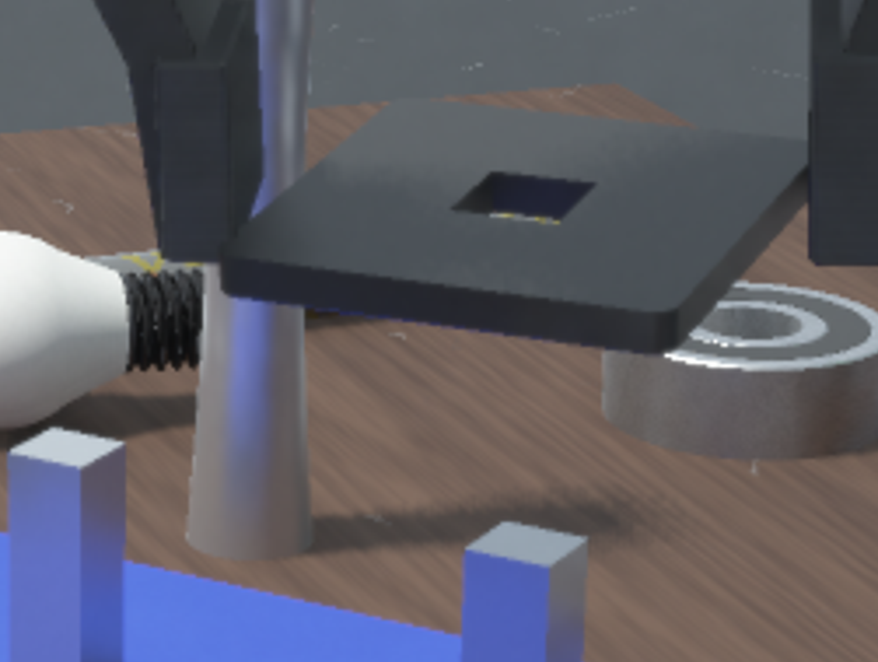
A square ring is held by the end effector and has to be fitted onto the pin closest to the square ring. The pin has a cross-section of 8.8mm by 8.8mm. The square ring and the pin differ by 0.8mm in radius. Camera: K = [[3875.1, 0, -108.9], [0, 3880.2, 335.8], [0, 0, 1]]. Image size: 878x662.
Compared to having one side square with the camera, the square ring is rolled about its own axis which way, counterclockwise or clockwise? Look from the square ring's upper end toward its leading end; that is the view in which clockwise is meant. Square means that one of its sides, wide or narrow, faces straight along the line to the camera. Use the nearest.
clockwise

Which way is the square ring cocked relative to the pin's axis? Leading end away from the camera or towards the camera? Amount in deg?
away, 6°

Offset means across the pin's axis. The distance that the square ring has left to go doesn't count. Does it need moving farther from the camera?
Yes.

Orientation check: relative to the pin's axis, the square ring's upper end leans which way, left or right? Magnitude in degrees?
left, 3°

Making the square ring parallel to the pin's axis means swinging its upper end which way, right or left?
right

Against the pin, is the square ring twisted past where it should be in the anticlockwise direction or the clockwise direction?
anticlockwise

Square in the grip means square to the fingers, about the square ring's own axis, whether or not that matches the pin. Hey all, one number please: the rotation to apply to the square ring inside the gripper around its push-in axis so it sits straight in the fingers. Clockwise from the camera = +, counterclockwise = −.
-18°

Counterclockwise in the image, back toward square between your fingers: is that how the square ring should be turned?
Yes

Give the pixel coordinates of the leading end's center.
(524, 239)

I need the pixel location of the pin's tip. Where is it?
(526, 543)

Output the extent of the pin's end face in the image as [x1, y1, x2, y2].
[464, 521, 588, 566]

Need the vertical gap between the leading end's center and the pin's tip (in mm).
31.5 mm

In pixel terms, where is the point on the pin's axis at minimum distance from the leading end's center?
(539, 229)

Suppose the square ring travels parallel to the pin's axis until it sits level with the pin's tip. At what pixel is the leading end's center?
(512, 555)

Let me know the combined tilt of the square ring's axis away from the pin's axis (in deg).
7°
